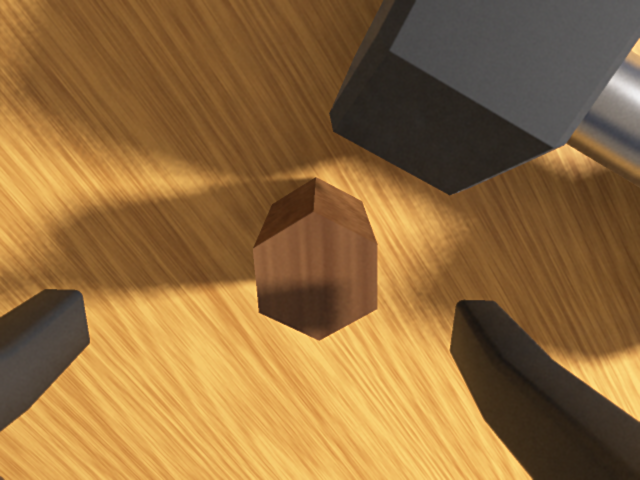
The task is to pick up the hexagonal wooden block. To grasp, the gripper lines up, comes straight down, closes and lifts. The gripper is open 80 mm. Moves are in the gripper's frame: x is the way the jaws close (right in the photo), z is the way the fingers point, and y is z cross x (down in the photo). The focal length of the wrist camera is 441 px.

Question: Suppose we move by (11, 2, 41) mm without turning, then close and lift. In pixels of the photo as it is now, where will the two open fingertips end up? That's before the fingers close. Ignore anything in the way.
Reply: (192, 258) and (451, 265)

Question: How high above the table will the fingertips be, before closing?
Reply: 21 mm

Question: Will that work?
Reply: Yes.
